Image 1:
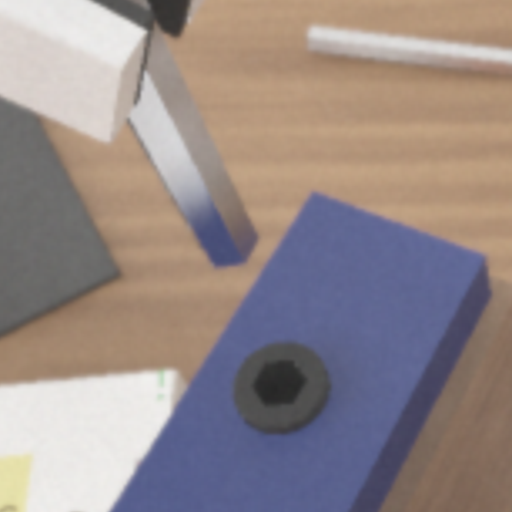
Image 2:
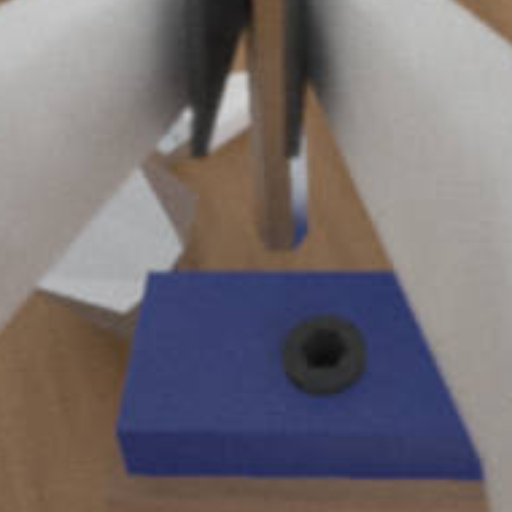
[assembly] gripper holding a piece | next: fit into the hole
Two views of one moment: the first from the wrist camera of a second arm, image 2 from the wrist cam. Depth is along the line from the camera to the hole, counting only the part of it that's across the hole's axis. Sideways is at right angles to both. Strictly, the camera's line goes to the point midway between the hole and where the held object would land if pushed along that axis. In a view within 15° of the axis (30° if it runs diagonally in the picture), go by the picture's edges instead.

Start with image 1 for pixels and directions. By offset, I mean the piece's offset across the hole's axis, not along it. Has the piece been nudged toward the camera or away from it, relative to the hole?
Away from it

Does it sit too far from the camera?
Yes.

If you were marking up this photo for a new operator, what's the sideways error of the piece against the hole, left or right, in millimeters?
Right, 1.7 mm

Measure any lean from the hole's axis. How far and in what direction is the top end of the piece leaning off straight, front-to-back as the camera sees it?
3° toward the camera

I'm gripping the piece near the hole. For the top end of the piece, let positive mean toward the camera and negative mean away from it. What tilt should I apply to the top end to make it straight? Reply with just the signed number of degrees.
-3
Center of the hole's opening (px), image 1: (279, 382)
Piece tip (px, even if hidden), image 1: (230, 245)
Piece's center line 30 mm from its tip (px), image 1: (149, 91)
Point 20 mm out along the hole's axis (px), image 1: (243, 309)
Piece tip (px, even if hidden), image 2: (282, 236)
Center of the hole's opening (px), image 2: (323, 348)
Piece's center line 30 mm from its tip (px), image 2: (274, 65)
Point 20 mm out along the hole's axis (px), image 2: (314, 260)
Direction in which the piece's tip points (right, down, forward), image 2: [0.00, 0.81, 0.59]
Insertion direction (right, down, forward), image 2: [0.05, 0.80, 0.60]
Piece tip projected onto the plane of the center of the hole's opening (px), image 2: (297, 360)
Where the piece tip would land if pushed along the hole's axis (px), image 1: (280, 354)

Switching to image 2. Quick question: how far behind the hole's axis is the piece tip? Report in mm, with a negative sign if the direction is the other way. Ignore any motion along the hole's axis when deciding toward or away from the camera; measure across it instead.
-1.3
